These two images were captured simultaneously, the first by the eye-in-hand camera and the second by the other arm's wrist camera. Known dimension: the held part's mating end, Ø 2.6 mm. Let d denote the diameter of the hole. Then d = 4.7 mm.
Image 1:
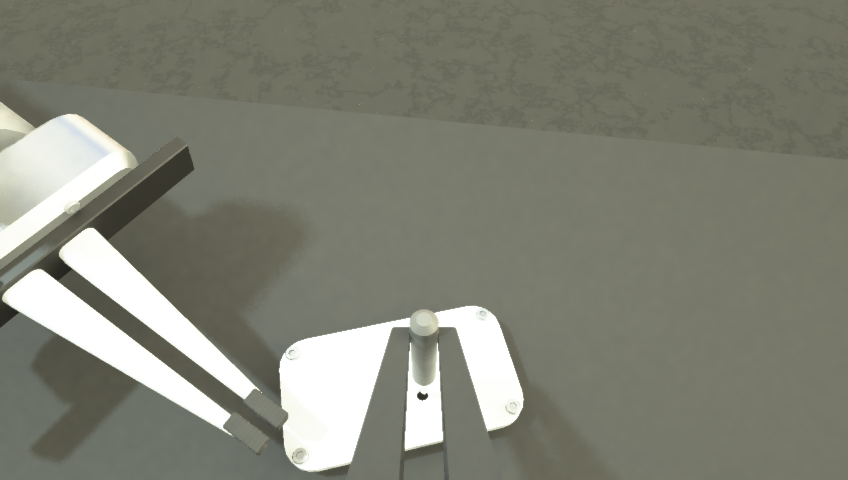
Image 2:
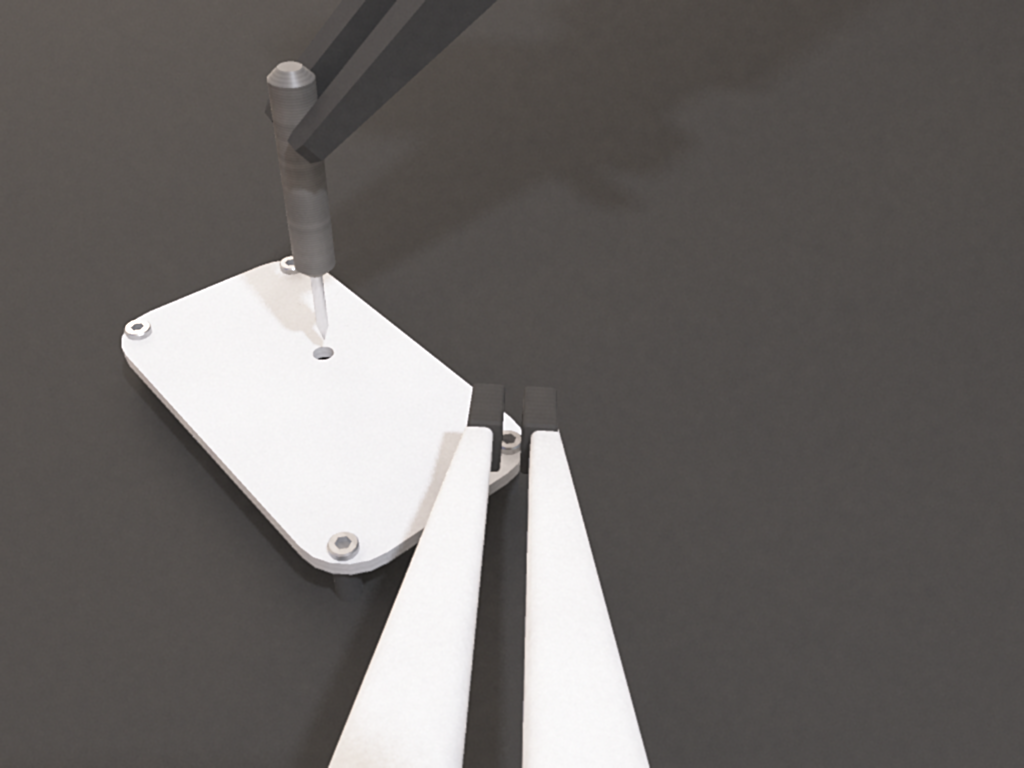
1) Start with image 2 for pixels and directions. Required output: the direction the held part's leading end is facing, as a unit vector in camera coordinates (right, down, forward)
[-0.04, 0.74, 0.67]

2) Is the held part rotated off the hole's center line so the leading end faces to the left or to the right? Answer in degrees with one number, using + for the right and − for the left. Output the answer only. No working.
0

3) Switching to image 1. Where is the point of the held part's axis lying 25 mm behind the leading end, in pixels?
[424, 368]

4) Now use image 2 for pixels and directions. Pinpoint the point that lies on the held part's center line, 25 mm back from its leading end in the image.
[311, 241]

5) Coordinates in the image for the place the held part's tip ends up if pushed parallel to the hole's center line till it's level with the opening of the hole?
[325, 350]

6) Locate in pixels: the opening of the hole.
[323, 353]

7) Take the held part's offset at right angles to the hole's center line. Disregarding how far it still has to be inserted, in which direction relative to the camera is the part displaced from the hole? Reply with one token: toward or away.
away

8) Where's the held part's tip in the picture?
[324, 339]

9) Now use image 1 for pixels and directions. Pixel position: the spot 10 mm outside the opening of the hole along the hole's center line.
[422, 385]

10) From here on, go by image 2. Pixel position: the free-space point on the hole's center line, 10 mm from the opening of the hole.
[318, 316]

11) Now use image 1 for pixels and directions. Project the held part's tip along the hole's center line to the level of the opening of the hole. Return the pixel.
[424, 396]

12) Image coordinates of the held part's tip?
[424, 393]

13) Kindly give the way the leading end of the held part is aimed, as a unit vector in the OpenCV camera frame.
[0.00, 0.59, 0.81]

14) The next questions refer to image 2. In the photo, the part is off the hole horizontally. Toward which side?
The right side

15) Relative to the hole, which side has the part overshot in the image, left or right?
Right

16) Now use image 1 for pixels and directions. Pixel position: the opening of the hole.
[422, 394]

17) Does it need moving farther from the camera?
Yes.

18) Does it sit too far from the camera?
No.
